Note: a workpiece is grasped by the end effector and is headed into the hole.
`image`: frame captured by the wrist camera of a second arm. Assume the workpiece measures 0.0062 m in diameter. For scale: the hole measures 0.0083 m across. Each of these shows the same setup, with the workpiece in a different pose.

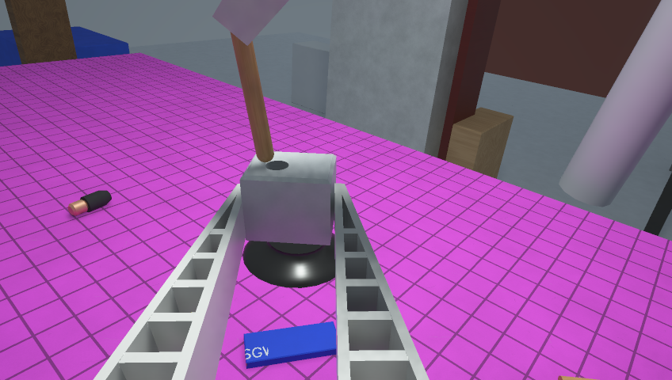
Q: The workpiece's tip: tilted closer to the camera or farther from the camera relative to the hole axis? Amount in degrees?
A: 4° closer
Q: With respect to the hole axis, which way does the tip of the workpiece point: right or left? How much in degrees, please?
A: 7° right

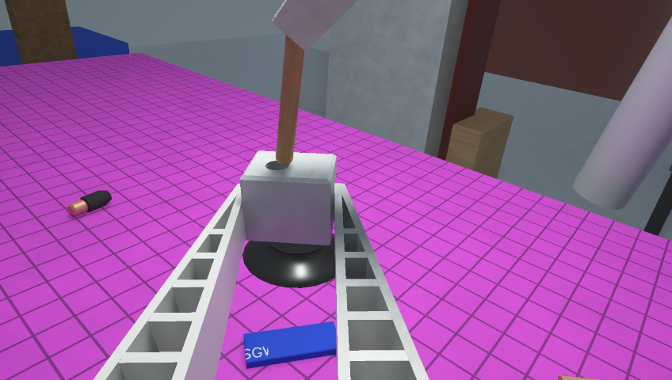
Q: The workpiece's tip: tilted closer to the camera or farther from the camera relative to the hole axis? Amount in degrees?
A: 3° farther
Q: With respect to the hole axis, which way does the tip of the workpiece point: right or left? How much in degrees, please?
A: 7° left

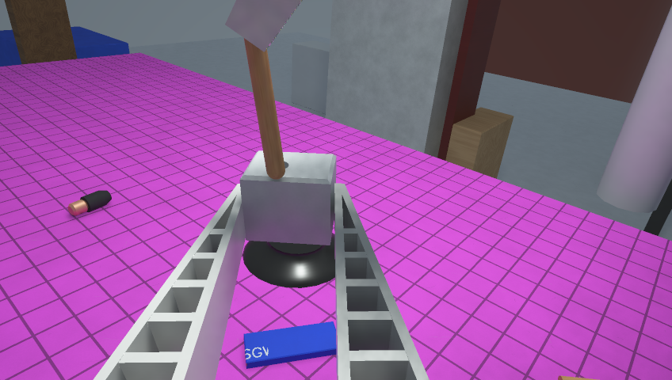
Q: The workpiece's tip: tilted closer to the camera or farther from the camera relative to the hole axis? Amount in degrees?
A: 7° closer
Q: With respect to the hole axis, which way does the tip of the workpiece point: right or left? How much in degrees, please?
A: 6° right
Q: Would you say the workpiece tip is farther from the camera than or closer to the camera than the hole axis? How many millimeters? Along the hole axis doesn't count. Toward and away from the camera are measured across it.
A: 11.2 mm closer

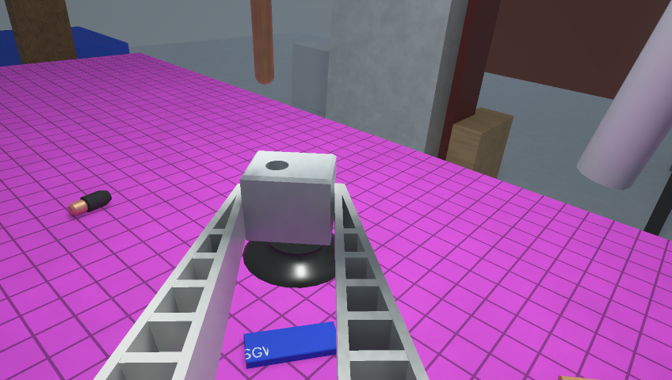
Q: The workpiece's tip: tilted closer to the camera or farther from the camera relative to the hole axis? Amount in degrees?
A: 1° farther
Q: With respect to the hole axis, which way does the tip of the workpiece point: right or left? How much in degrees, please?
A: 1° left
